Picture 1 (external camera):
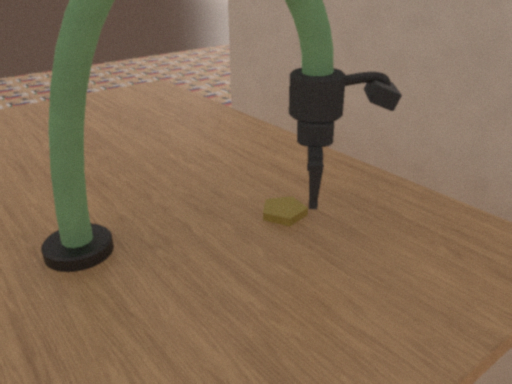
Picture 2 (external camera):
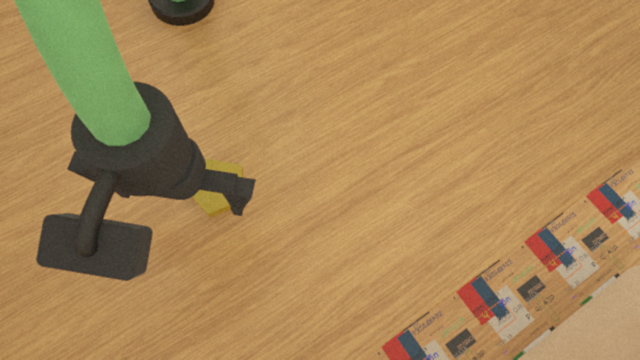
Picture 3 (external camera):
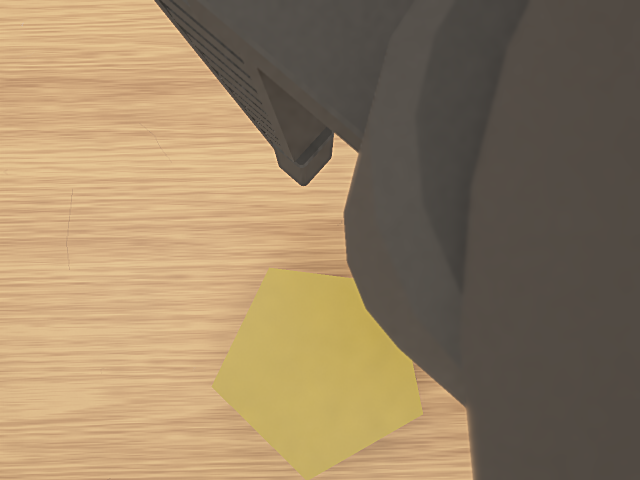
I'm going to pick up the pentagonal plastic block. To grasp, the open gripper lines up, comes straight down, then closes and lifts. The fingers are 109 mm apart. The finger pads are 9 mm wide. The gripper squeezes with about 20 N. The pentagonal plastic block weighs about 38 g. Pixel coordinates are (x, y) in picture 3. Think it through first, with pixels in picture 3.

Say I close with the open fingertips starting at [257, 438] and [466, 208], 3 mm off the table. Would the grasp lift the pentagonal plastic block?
Way in: clear.
The fingers overlap it by 10 mm from their tips.
Width at the pads: 66 mm
Once gripped, the pads press on it head-on.
Weight: about 38 g
Center of mass: [321, 362], 4 mm horizontally from the middle of where it's gripped
The pads can hold that.
Answer: Yes.
